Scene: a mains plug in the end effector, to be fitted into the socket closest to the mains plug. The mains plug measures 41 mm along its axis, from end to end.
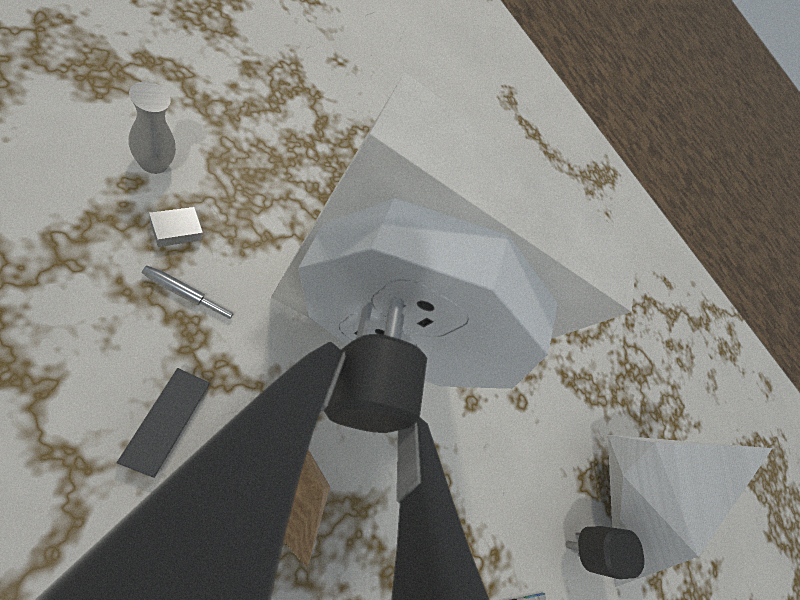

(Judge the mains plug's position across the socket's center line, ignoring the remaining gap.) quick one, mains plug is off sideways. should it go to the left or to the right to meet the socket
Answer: to the right

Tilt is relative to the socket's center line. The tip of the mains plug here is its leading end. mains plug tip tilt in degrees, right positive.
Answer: -11

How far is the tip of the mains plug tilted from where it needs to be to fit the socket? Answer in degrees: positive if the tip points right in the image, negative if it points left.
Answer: -11°

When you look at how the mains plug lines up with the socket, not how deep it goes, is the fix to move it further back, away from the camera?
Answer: Yes

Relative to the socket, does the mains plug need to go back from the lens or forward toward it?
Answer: Back from the lens, 6.4 mm.

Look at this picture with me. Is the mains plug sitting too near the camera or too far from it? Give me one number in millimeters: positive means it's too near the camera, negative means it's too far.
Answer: +6.4 mm
